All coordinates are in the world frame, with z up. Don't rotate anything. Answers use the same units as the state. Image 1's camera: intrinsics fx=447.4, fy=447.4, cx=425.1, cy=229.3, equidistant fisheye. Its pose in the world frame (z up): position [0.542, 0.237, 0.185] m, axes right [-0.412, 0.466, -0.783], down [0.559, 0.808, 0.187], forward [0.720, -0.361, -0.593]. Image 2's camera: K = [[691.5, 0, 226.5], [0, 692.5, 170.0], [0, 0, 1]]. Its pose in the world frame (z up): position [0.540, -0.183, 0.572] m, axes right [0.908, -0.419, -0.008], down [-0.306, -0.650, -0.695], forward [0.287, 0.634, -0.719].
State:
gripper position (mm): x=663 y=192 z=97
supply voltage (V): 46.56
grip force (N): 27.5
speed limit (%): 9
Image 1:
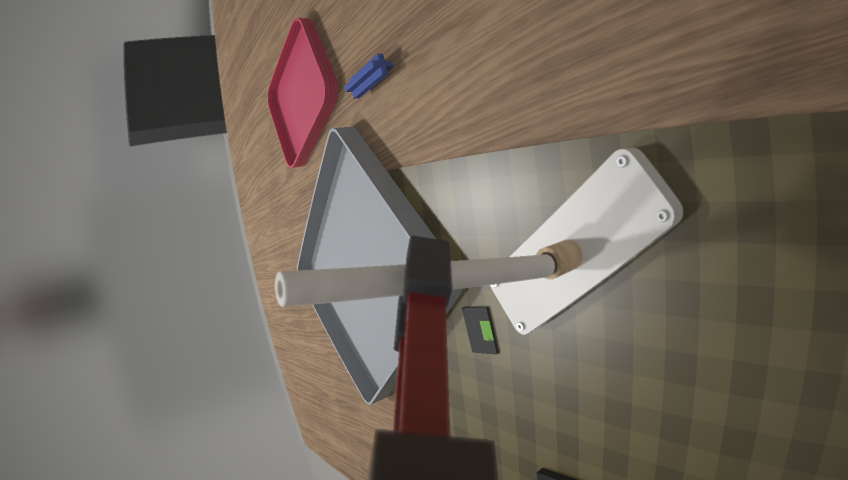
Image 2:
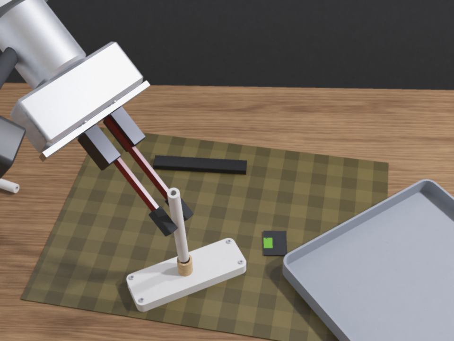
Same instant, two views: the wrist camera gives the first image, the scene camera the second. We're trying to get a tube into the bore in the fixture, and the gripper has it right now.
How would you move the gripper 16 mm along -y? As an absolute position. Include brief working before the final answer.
Now at x=663 y=192 z=97
Move by x=0 y=-16 z=0
x: 663 + 0 = 663
y: 192 - 16 = 176
z: 97 + 0 = 97
So: x=663 y=176 z=97
